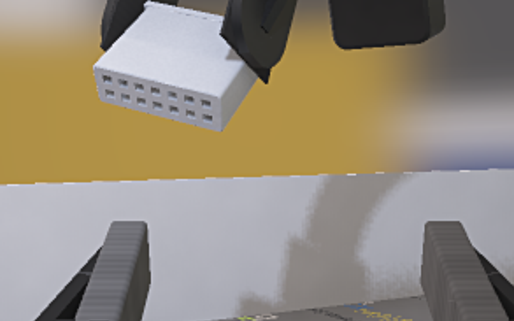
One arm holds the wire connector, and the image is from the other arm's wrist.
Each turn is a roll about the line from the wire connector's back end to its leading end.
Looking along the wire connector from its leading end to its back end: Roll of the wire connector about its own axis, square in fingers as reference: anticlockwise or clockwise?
clockwise
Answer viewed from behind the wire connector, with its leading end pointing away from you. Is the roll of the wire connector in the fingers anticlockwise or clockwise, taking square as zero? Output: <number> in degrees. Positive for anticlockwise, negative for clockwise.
19
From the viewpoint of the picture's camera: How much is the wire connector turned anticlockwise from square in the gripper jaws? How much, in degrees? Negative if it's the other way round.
-19
